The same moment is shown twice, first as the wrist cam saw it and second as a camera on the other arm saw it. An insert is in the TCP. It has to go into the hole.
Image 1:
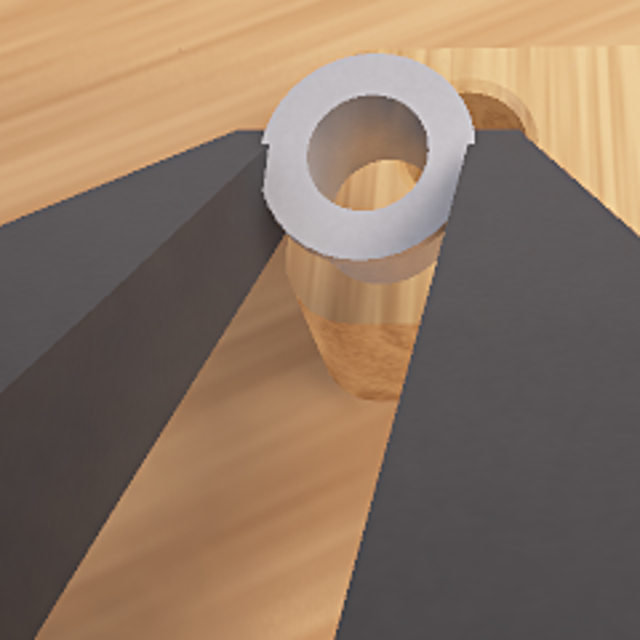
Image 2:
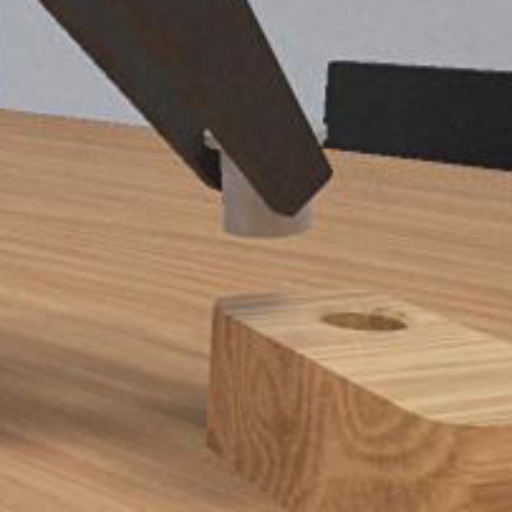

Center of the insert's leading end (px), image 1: (386, 211)
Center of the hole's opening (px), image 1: (465, 141)
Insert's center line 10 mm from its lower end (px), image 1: (377, 181)
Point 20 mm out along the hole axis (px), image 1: (455, 63)
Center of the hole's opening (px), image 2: (363, 317)
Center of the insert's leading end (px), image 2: (267, 227)
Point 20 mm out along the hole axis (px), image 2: (372, 216)
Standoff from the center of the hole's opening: 17.4 mm
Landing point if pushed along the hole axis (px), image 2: (261, 314)
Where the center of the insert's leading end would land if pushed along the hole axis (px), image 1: (401, 272)
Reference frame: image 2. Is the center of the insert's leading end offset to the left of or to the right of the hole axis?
Left
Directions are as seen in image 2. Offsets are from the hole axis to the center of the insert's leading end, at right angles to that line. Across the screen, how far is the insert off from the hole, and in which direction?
19.6 mm to the left
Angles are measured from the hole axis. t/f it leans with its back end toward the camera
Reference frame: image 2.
true
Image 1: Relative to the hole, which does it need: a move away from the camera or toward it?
away
